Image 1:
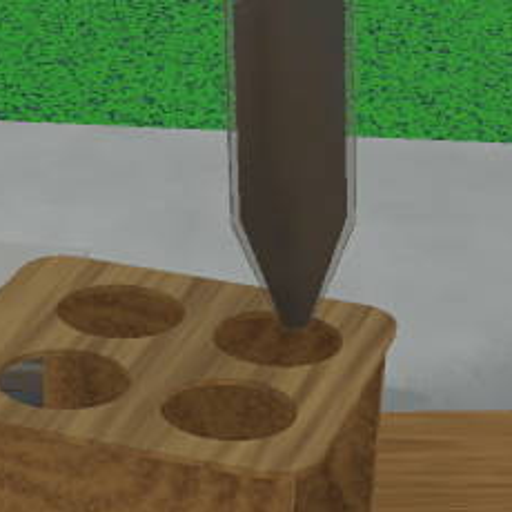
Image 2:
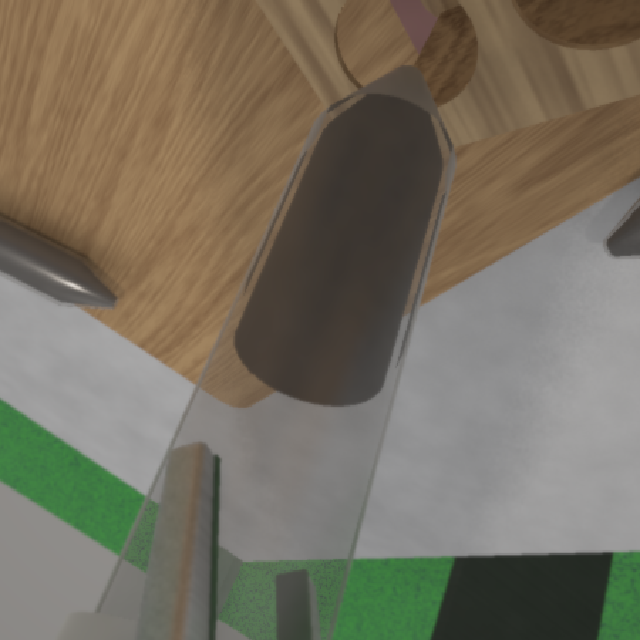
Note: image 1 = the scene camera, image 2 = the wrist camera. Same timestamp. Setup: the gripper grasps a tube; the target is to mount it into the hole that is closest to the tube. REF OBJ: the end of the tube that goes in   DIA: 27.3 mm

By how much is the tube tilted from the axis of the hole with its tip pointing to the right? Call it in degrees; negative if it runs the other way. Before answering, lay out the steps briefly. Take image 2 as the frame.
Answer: Tip at (407, 80)
50 mm back along its center line: (344, 258)
If it were straight, that would be at (316, 257)
The difference has a component of 24.6 px to the right
At about 6.06 px/mm, that's 24.6 / 6.06 = 4.1 mm
Its tail end leans asin(4.1 / 50) = 5° that way, so its tip points to the left
Final answer: -5
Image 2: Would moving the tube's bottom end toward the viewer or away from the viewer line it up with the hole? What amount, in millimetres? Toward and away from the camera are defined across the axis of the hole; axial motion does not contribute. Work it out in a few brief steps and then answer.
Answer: Image 2: tip at (407, 80), hole at (403, 48)
Image 1: tip at (295, 326), hole at (277, 337)
Let g be the gap along the axis, d the offset away from image 2's camera, and s the offset to the right in image 2
s ≈ 3.5 mm
In image 2 it looks 4.8 mm out along the axis: 0.59 g + 0.81 d - 0.02 s = 4.8
In image 1 it looks 2.8 mm out along the axis: 0.9 g + 0.17 d + 0.4 s = 2.8
Solving: g = 0.5 mm, d = 5.7 mm
Final answer: 5.7 mm toward
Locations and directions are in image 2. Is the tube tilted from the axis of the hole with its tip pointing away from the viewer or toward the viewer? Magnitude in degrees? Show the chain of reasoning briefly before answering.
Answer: If it were straight, the tube would be seen about 38° from end-on
It's seen about 35° from end-on
Its tail end leans 38 - 35 = 3° toward the viewer, so its tip points away from the viewer
Final answer: 3 degrees away
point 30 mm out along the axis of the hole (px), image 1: (285, 209)
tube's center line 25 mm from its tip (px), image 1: (293, 218)
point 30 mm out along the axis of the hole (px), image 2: (351, 146)
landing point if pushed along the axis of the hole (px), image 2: (407, 79)
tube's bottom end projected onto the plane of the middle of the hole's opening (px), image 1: (295, 328)
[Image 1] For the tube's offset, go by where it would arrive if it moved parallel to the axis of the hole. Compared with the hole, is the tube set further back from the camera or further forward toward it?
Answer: Further back
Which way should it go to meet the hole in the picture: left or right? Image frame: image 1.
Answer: Left
